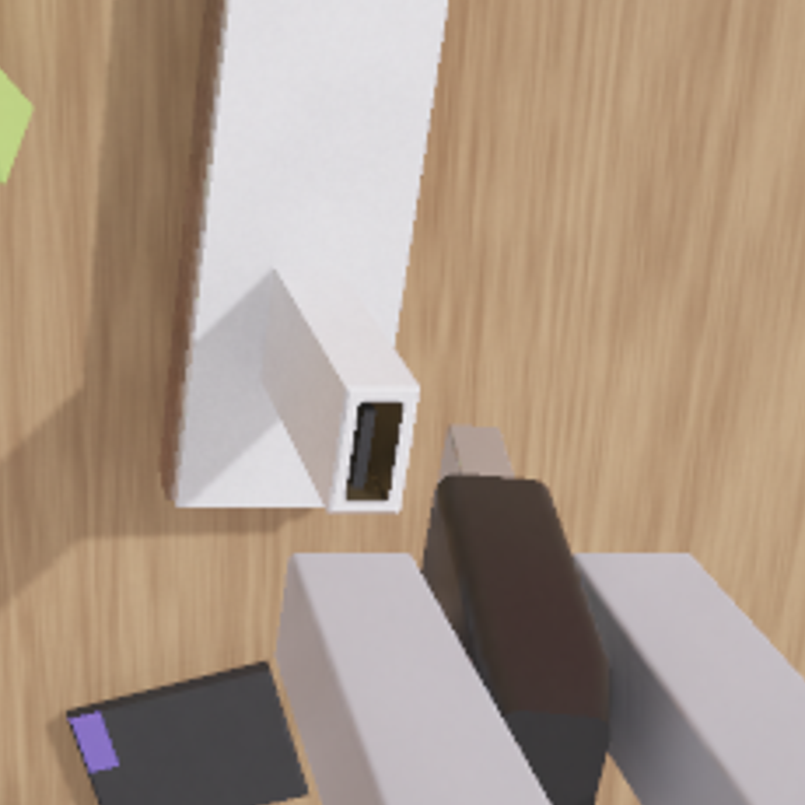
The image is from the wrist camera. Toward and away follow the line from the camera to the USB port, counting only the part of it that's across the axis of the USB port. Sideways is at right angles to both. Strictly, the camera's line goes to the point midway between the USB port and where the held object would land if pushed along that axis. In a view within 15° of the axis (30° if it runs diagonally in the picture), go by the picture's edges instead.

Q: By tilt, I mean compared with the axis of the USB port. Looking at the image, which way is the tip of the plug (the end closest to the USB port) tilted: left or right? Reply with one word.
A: right

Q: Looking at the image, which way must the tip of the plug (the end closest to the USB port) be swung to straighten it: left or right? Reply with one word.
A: left

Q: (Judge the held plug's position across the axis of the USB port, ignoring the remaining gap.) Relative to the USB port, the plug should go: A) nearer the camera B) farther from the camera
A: B

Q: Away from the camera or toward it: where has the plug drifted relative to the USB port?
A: Toward it

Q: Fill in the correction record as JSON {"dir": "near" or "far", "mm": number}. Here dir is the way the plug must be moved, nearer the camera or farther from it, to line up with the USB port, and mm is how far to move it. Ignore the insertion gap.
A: {"dir": "far", "mm": 15.8}
